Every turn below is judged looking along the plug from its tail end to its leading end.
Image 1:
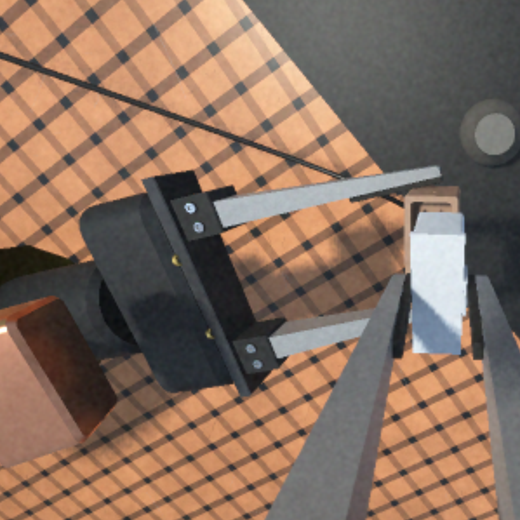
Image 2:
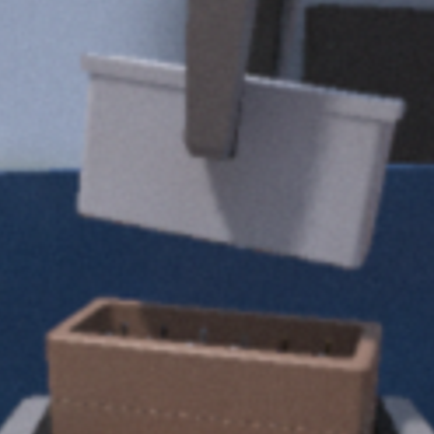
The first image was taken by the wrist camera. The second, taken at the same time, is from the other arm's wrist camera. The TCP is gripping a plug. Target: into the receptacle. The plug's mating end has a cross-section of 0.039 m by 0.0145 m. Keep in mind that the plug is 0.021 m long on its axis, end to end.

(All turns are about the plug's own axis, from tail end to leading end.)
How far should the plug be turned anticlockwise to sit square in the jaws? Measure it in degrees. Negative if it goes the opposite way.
0
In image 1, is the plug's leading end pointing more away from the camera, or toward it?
Away
